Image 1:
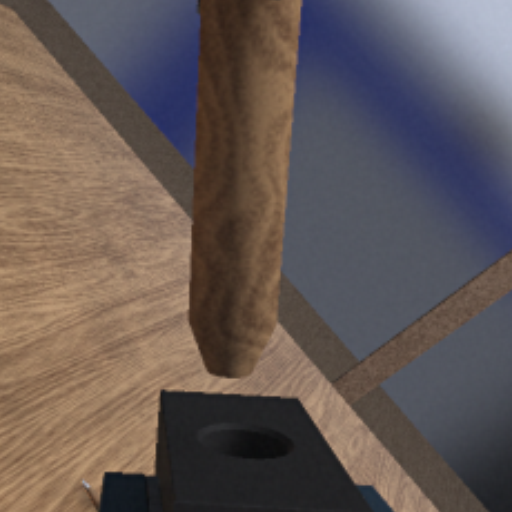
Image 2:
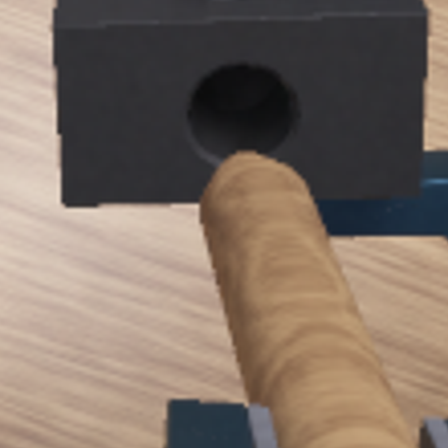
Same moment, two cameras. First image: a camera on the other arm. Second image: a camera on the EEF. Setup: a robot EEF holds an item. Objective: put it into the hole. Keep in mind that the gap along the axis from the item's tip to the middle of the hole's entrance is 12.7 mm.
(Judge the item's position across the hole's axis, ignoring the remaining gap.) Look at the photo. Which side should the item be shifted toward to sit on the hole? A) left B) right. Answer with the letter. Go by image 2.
B
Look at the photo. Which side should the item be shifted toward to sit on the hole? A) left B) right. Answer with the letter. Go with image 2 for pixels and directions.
B
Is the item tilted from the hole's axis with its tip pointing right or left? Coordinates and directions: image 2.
Left
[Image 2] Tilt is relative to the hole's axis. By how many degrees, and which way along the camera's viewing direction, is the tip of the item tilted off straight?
3° toward the camera
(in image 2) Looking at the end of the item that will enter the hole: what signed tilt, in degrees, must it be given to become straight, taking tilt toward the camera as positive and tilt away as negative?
-3°
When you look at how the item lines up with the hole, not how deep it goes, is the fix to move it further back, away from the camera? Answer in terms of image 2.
No
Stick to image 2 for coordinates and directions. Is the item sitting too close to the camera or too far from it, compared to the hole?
Too far
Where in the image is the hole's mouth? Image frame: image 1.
(245, 440)
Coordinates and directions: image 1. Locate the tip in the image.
(229, 369)
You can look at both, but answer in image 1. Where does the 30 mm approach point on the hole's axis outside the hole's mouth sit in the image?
(261, 274)
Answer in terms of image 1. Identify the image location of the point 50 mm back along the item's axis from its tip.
(246, 69)
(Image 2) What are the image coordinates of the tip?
(244, 178)
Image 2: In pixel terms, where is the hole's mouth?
(241, 116)
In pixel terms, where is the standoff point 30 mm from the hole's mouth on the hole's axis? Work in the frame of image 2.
(258, 208)
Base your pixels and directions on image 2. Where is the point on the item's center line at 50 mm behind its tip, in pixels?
(317, 392)
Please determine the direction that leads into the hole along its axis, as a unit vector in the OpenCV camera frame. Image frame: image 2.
[0.06, -0.39, 0.92]
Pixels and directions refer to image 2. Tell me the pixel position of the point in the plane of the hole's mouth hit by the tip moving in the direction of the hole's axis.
(238, 141)
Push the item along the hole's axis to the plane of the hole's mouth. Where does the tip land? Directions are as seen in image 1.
(222, 437)
